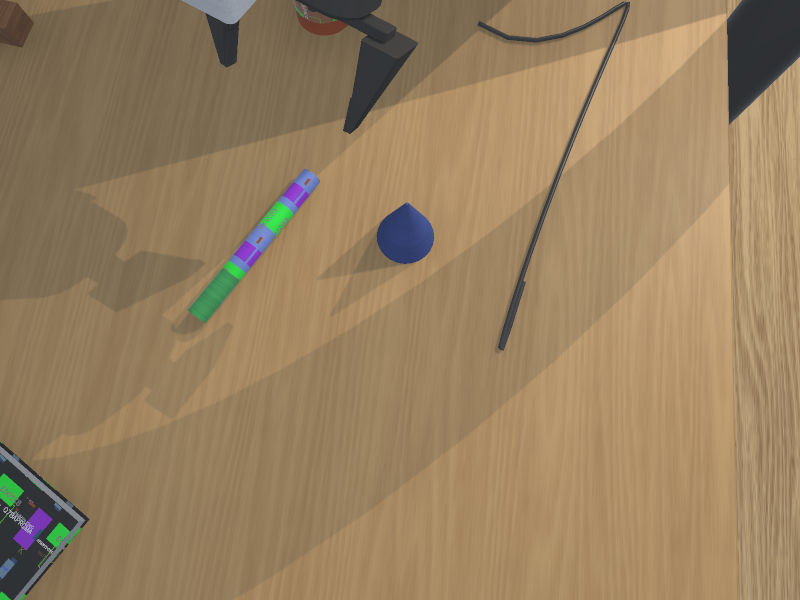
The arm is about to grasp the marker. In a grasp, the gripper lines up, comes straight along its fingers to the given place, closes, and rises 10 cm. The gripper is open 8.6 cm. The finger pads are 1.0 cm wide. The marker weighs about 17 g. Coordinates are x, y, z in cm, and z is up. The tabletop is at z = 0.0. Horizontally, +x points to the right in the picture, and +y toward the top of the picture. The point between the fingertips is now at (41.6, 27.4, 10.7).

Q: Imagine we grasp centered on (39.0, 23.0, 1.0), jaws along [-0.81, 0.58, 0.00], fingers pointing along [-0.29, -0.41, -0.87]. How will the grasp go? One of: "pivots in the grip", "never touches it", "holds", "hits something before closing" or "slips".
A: holds
